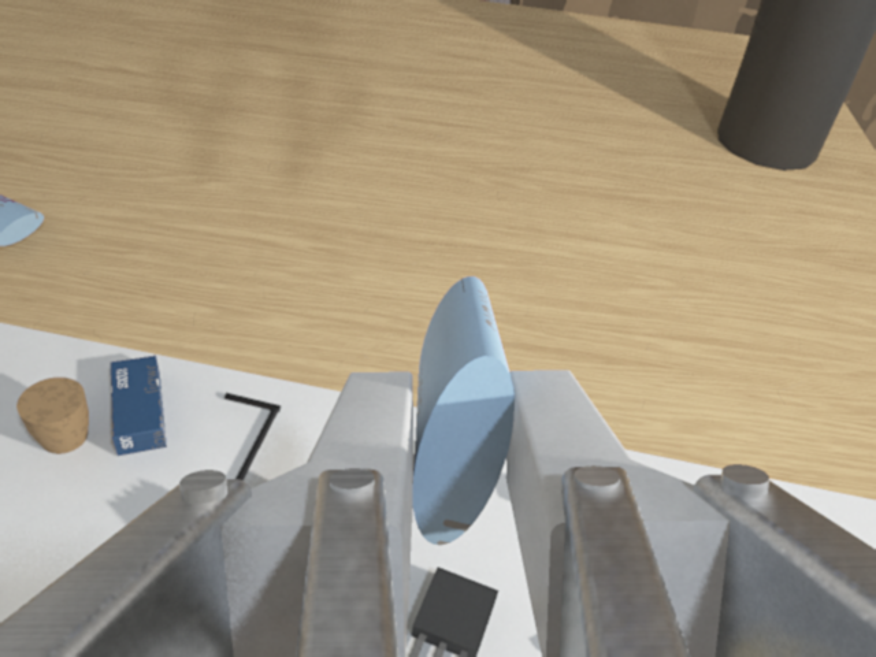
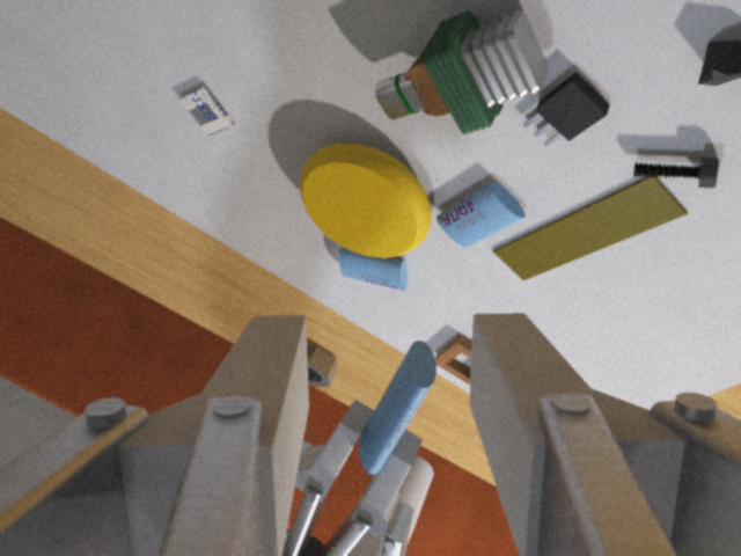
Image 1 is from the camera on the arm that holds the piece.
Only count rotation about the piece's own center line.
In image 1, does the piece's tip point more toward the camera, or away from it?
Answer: away
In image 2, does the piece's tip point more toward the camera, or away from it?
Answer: toward
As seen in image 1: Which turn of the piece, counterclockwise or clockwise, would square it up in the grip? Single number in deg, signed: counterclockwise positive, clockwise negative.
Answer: +16
